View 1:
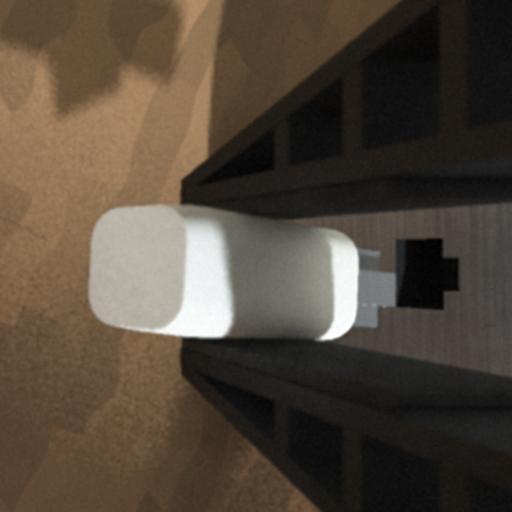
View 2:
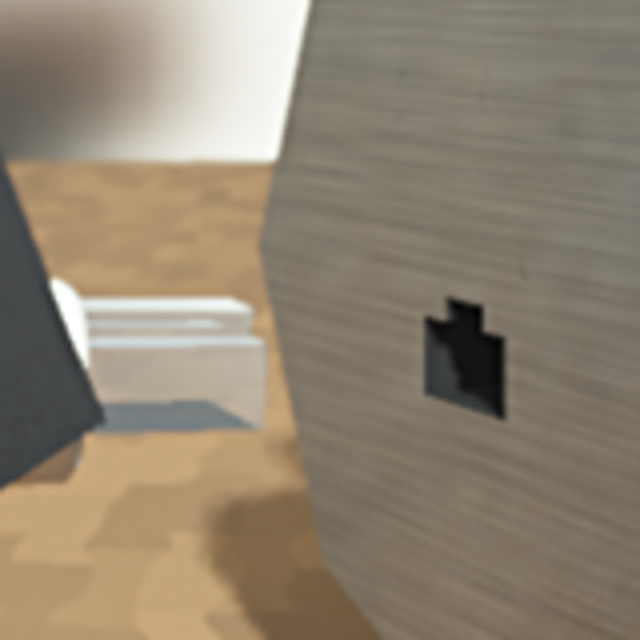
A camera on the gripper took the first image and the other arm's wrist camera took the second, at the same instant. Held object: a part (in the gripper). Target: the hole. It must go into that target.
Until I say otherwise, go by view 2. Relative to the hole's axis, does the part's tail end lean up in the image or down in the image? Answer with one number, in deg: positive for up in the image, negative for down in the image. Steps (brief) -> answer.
Tip at (239, 373)
10 mm back along its center line: (119, 375)
If it were straight, that would be at (124, 388)
The difference has a component of 13.8 px up in the image
At about 13.02 px/mm, that's 13.8 / 13.02 = 1.1 mm
Its tail end leans asin(1.1 / 10) = 6° that way, so its tip points down in the image
=> 6
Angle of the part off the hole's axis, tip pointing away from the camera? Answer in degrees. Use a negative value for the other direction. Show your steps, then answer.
If it were straight, the part would be seen about 63° from end-on
It's seen about 68° from end-on
Its tail end leans 68 - 63 = 5° away from the camera, so its tip points towards the camera
=> -5
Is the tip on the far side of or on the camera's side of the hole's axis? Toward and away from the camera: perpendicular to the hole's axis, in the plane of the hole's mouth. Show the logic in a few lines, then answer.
View 2: tip at (239, 373), hole at (463, 366)
View 1: tip at (355, 288), hole at (419, 273)
Let g be the gap along the axis, d the offset away from view 2's camera, and s the offset downward in view 2
s ≈ -2.0 mm
In view 2 it looks 17.7 mm out along the axis: 0.83 g + 0.56 d = 17.7
In view 1 it looks 1.6 mm across the axis (down is positive): -0.99 d + 0.13 s = 1.6
Solving: g = 22.6 mm, d = -1.9 mm
=> Camera's side
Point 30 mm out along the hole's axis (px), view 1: (310, 281)
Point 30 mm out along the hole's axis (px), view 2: (148, 410)
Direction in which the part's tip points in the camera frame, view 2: [0.87, -0.04, 0.50]
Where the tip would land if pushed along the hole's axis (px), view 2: (473, 342)
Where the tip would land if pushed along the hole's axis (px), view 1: (435, 282)
